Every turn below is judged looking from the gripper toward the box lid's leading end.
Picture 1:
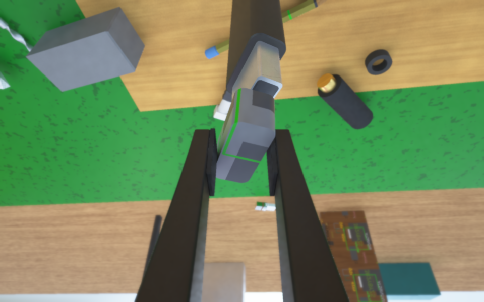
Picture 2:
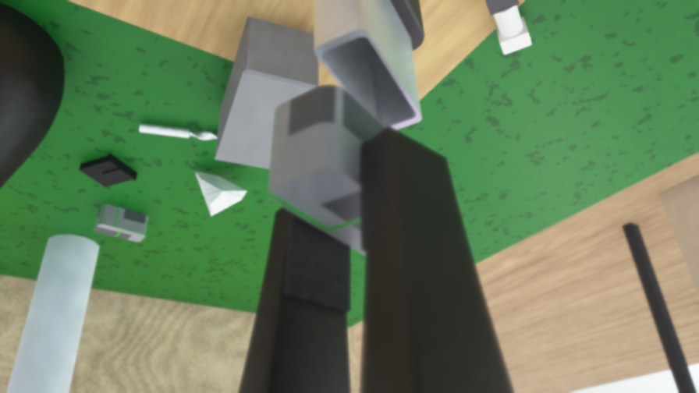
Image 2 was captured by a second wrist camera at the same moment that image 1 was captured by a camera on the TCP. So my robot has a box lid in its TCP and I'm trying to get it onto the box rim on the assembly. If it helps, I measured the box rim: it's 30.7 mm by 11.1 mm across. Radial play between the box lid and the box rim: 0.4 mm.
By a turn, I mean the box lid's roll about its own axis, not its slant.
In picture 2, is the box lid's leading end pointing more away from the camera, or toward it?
Away

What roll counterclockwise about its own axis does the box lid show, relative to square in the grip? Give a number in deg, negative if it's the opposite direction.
-16
